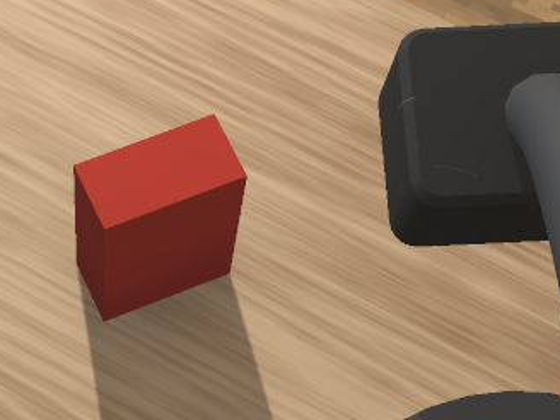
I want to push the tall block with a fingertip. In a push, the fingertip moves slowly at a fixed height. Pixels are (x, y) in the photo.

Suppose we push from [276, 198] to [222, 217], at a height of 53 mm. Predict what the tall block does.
It slides, and turns clockwise by about 15° (seen from above).
